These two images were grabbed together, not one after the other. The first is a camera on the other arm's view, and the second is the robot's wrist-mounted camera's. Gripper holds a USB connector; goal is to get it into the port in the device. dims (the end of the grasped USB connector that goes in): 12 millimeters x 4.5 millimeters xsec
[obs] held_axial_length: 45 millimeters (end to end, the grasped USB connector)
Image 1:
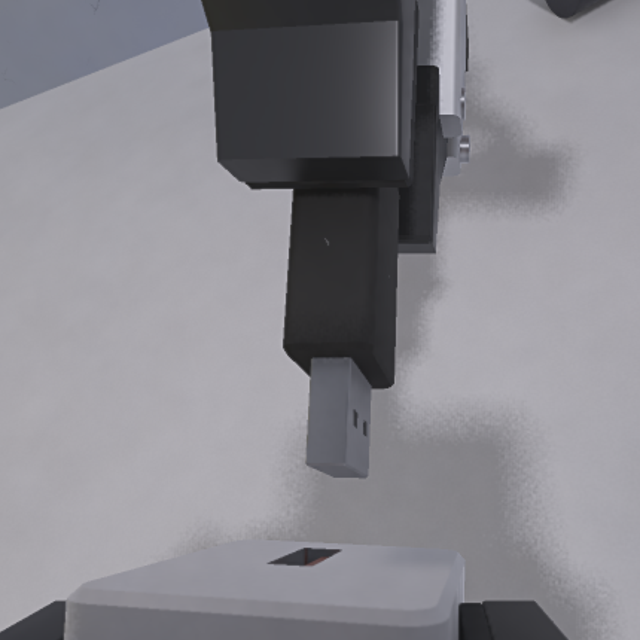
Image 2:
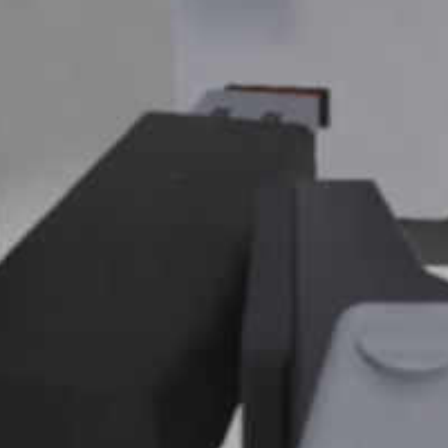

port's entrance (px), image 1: [307, 556]
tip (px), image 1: [339, 472]
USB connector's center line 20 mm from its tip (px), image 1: [346, 308]
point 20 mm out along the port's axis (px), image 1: [315, 382]
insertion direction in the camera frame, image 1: [-0.03, 1.00, -0.07]
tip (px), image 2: [263, 112]
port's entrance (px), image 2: [277, 106]
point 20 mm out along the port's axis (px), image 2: [250, 186]
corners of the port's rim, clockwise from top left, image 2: [224, 83], [330, 88], [330, 128], [224, 124]
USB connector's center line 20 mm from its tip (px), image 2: [199, 209]
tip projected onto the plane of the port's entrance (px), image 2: [274, 80]
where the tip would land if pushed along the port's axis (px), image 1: [336, 557]
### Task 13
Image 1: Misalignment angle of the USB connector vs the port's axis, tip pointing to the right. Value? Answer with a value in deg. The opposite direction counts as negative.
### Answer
0
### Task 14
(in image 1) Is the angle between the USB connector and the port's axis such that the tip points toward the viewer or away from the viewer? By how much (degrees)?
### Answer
7° toward
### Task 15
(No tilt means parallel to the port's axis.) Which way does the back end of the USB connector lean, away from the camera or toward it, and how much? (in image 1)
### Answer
Away from the camera, 7 degrees.
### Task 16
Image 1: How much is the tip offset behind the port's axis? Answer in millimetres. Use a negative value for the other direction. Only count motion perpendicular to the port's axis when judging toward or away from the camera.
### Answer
-0.7
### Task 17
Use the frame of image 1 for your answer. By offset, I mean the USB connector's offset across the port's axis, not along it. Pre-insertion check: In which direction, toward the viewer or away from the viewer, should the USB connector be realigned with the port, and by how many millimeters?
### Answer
Away from the viewer, 0.7 mm
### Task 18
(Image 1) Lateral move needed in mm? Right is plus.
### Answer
-3.2 mm
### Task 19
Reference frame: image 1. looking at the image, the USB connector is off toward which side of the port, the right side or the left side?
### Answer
the right side
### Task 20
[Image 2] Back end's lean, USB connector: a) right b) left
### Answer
b
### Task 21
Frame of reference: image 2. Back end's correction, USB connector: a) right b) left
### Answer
a
